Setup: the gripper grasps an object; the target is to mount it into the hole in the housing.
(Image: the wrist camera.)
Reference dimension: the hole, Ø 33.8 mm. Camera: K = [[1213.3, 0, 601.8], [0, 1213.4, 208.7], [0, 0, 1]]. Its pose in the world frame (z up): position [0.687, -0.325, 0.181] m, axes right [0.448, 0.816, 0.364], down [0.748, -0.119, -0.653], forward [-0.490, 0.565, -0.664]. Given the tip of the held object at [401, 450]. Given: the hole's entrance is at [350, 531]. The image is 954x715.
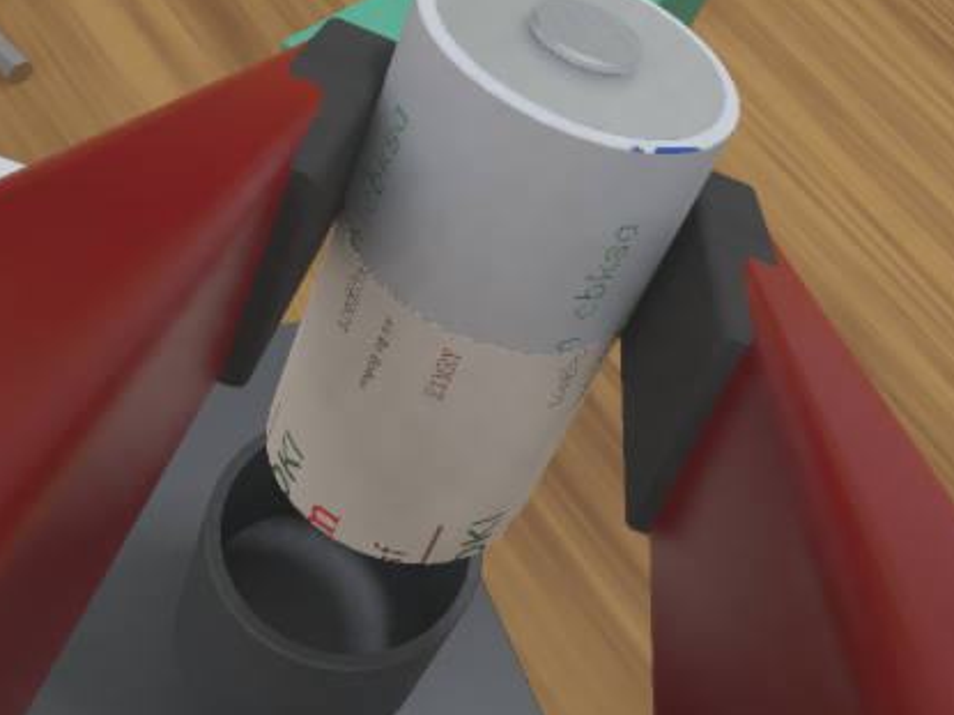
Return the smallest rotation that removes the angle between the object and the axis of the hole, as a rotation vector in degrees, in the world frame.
[5, 7, 0]

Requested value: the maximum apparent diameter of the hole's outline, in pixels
252 px

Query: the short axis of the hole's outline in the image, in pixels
228 px

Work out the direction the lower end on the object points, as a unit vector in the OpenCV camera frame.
[-0.38, 0.75, 0.55]

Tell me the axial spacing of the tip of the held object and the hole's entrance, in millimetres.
22 mm

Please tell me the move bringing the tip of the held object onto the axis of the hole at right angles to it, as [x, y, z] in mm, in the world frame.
[-0.8, -1.2, 0.0]

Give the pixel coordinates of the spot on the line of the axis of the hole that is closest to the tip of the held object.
[390, 446]

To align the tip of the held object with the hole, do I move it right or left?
Left

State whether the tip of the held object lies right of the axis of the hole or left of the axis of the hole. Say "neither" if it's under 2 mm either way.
neither

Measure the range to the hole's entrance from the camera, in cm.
17.2 cm

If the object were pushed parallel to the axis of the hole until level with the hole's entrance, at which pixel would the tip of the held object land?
[360, 534]

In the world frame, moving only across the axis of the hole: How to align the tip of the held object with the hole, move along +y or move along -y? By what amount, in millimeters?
-y, 1 mm

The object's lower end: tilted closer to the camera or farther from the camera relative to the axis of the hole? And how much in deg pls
Closer, 9 degrees

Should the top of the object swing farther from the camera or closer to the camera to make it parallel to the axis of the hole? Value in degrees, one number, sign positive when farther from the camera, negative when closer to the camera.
-9

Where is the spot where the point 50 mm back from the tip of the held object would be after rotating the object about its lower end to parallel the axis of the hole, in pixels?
[534, 177]

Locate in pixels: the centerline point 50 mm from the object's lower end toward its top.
[544, 131]
